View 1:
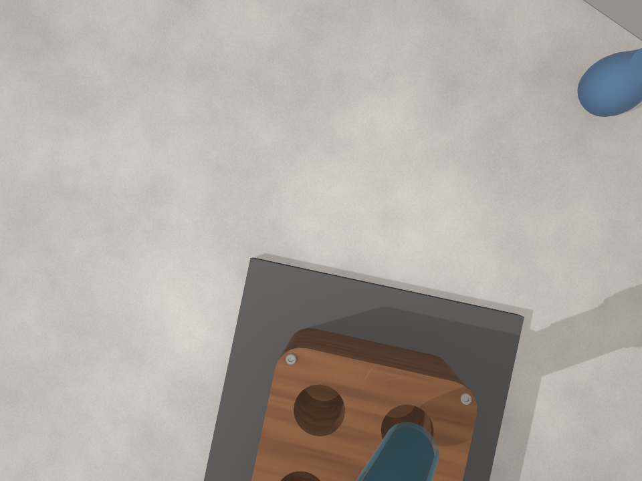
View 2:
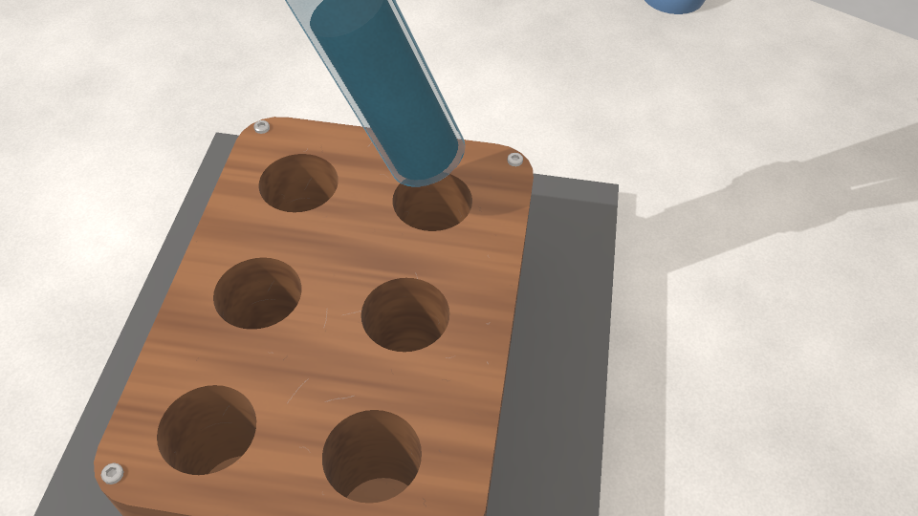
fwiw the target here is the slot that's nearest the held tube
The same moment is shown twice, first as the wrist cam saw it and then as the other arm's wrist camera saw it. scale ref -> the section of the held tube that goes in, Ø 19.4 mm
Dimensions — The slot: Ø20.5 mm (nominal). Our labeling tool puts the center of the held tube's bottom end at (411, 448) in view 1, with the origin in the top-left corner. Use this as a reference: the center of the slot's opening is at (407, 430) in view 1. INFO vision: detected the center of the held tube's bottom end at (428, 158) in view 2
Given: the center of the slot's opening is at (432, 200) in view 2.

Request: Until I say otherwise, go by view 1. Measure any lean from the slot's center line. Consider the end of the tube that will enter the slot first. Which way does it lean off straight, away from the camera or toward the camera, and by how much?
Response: Away from the camera, 8°

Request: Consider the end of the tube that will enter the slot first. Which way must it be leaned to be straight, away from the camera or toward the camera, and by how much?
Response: Toward the camera, 8°

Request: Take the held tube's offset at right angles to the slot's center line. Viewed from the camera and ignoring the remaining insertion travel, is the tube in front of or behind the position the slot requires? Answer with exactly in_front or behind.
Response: in_front

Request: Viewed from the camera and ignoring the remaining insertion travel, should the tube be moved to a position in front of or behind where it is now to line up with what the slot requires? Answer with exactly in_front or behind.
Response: behind

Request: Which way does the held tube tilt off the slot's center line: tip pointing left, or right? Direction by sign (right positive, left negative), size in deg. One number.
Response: 19

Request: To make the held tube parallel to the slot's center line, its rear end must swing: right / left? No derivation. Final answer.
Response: Right
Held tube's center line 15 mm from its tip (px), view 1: (401, 468)
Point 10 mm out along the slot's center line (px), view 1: (411, 443)
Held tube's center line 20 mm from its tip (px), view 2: (396, 99)
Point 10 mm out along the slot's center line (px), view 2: (432, 173)
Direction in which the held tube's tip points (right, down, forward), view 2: [0.34, 0.57, 0.75]
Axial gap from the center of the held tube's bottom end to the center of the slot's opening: 15.0 mm
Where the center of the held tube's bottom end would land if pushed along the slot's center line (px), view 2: (429, 199)
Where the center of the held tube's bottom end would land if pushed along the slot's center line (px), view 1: (405, 429)

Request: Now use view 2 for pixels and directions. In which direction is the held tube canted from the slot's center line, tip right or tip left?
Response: Right
